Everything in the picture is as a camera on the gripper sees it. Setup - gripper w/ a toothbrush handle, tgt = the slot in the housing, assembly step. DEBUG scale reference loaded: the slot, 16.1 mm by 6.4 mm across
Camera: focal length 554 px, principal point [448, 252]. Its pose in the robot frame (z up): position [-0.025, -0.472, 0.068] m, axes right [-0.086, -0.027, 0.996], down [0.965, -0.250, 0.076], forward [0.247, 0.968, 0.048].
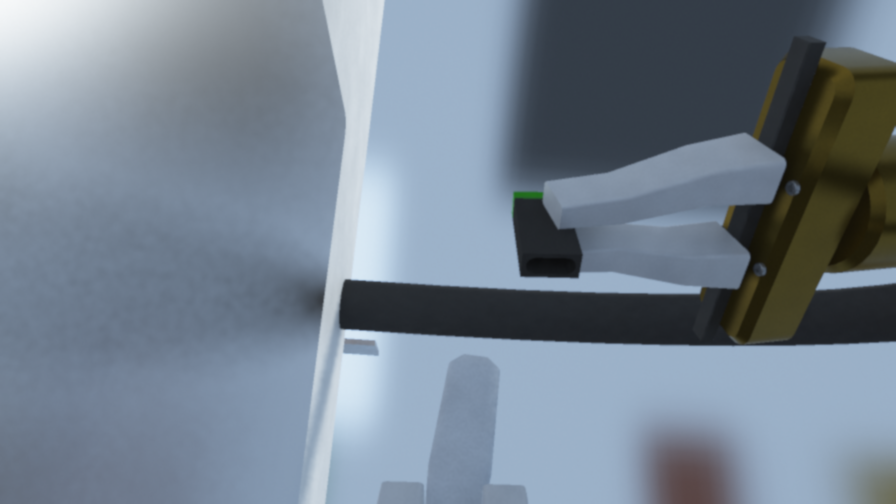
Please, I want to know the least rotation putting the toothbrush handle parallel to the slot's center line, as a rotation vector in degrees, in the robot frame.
[-6, -2, 3]

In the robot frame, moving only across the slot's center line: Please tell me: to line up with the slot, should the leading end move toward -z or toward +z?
+z

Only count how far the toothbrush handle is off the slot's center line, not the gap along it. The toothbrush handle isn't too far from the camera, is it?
Yes, it is.

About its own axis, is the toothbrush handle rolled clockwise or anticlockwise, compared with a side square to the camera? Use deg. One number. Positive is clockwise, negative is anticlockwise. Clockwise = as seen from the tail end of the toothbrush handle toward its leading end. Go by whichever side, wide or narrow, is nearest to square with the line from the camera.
-1.8

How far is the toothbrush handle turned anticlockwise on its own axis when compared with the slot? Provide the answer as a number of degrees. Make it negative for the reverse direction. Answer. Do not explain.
-2.2

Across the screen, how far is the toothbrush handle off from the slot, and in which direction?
26.0 mm to the left

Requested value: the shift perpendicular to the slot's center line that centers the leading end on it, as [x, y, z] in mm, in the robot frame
[-14.2, -5.8, 23.0]

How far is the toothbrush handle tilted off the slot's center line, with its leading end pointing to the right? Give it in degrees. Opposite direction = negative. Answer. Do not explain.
+5.8

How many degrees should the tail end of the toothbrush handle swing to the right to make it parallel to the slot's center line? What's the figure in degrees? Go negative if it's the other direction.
+5.8

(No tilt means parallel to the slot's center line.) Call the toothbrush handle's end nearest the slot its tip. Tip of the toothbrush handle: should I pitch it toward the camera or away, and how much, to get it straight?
Toward, 4.7°

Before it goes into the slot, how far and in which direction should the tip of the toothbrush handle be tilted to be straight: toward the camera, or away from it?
4.7° toward the camera

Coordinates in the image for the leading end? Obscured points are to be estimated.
[475, 359]

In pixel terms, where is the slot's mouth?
[551, 266]

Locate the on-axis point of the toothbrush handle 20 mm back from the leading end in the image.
[468, 410]

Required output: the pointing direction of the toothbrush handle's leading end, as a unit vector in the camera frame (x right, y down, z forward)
[0.14, -0.51, 0.85]

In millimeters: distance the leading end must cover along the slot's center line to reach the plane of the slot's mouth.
29.0 mm

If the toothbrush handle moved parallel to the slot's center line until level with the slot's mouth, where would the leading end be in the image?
[474, 296]

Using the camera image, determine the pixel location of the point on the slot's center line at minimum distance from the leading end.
[564, 327]
